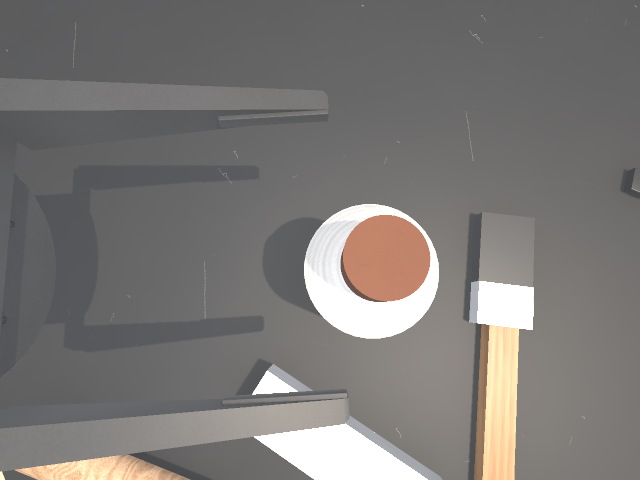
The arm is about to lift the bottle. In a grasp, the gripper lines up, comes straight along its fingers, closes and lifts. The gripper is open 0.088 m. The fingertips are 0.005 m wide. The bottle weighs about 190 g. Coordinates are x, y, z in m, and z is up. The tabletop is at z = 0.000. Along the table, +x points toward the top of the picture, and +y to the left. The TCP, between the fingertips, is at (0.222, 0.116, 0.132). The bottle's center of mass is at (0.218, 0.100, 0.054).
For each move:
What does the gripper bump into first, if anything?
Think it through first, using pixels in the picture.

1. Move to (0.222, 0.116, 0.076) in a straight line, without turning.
Path of the gripper's tip: (337, 245) to (333, 264)
Height above the table: 0.132 m to 0.076 m
Nothing is in the way.
Answer: Nothing
